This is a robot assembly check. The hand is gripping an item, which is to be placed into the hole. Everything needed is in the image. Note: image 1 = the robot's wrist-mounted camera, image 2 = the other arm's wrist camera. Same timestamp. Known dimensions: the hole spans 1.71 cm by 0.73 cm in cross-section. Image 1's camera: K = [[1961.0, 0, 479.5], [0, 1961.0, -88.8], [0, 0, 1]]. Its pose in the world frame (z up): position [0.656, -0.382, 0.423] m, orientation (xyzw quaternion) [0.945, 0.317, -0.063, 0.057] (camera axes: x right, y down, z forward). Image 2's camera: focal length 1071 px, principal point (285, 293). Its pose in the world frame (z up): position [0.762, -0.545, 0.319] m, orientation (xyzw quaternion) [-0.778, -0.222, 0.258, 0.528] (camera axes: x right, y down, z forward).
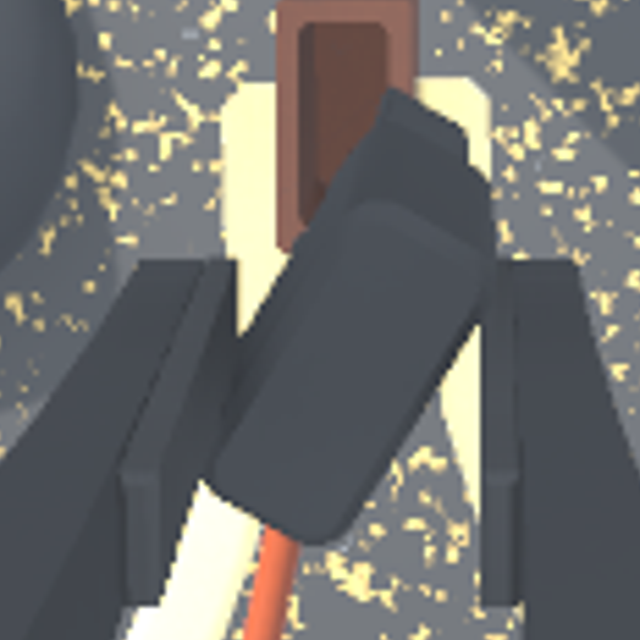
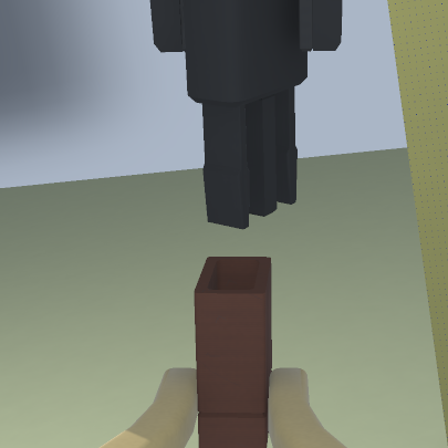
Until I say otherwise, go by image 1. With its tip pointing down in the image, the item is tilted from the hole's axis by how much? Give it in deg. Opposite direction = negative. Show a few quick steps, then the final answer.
Tip at (378, 189)
30 mm back along its center line: (353, 335)
If it were straight, that would be at (357, 285)
The difference has a component of 50.6 px down in the image
At about 16.33 px/mm, that's 50.6 / 16.33 = 3.1 mm
Its rear end leans asin(3.1 / 30) = 6° that way, so its tip points up in the image
Final answer: -6
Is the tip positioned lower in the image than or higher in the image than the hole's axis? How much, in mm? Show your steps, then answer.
Tip at (378, 189), hole at (343, 126)
Gap along the axis ≈ 11.1 mm
Pushed straight in, it lands at (384, 162)
Its miss has a component of 36.1 px down in the image
Scale that way ≈ 12.2 px/mm
Offset = 36.1 / 12.2 = 3.0 mm
Final answer: 3.0 mm lower
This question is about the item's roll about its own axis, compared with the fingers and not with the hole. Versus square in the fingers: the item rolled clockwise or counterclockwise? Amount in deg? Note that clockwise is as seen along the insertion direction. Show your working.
Across its tip, its midline runs from (339, 166) to (417, 211)
Square in the fingers, that would run from (333, 189) to (424, 189)
So it's rolled about 31° clockwise
Final answer: 31° clockwise
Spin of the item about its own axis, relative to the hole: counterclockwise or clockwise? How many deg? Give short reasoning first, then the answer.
Across its tip, its midline runs from (339, 166) to (417, 211)
Matched to the hole, that would run from (333, 189) to (424, 189)
So it's rolled about 31° clockwise
Final answer: 31° clockwise
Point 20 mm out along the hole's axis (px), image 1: (326, 172)
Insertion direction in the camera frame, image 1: [-0.01, -0.05, 1.00]
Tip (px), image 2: (252, 211)
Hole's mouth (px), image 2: (234, 274)
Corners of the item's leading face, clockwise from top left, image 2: (206, 221), (261, 195), (296, 201), (243, 229)
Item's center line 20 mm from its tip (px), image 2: (249, 84)
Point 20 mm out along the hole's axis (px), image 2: (232, 152)
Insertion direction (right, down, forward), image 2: [0.00, 0.95, 0.30]
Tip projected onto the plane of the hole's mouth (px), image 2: (253, 279)
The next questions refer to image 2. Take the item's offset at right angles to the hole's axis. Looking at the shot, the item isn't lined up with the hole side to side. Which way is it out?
Right
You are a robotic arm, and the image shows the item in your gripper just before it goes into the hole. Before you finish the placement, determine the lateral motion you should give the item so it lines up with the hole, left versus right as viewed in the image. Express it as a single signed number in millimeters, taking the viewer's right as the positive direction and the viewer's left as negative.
-3.1 mm
